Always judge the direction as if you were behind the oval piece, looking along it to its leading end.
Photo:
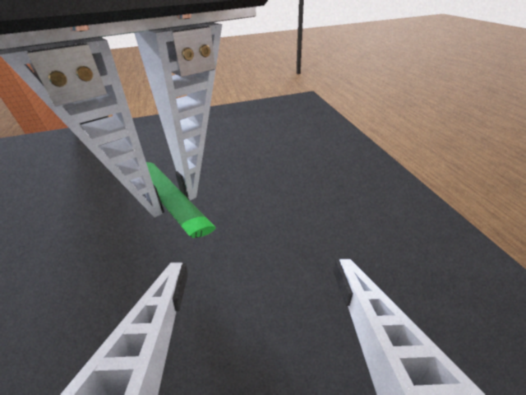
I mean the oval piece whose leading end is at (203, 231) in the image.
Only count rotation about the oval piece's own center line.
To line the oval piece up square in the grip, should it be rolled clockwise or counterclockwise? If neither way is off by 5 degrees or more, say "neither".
clockwise
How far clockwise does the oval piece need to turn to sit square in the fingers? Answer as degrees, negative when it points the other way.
16
